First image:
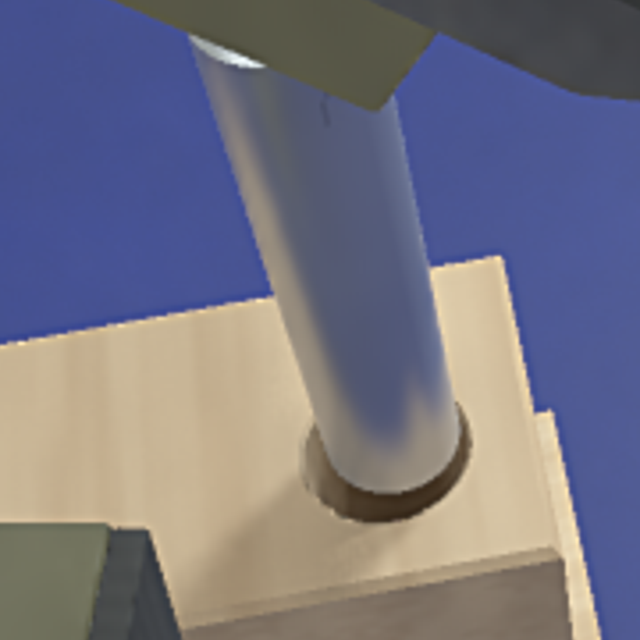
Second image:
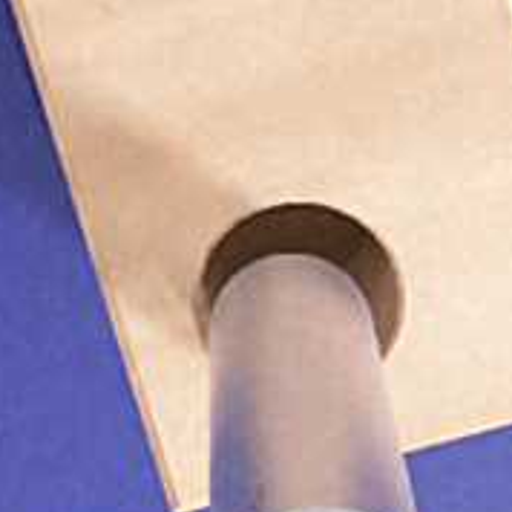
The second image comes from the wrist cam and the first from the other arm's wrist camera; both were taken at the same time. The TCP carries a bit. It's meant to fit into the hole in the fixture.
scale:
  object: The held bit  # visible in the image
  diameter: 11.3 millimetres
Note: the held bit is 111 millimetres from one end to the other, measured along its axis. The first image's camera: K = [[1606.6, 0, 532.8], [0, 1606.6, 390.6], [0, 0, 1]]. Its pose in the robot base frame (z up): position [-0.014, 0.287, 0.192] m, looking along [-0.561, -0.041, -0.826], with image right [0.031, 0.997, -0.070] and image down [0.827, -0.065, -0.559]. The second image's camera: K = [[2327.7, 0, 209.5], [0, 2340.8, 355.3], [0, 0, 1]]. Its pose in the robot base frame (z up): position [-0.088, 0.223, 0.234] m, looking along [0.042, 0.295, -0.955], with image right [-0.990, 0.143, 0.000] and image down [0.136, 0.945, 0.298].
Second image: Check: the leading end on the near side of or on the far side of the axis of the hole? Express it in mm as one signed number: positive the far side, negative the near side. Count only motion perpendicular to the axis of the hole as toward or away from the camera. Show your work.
The second image: leading end at [290, 328], hole at [298, 302]
The first image: leading end at [394, 441], hole at [384, 448]
Let g be the gap along the axis, d the offset away from the second image's camera, and s the offset to the right in the second image
s ≈ -0.8 mm
In the second image it looks 1.7 mm out along the axis: 0.28 g + 0.96 d + 0.01 s = 1.7
In the first image it looks 0.3 mm out along the axis: 0.55 g - 0.22 d + 0.81 s = 0.3
Solving: g = 2.2 mm, d = 1.1 mm
=> 1.1
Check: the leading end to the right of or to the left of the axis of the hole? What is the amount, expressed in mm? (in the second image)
0.8 mm left
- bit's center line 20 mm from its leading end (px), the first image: [356, 297]
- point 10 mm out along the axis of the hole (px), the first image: [366, 382]
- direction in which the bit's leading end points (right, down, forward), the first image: [0.07, 0.56, 0.83]
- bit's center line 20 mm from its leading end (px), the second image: [300, 422]
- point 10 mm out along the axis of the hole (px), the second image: [304, 343]
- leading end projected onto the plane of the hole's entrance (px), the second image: [289, 319]
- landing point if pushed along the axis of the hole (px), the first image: [398, 455]
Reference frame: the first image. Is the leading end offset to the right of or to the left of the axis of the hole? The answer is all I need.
right
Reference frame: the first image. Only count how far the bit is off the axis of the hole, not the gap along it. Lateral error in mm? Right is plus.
0.9 mm
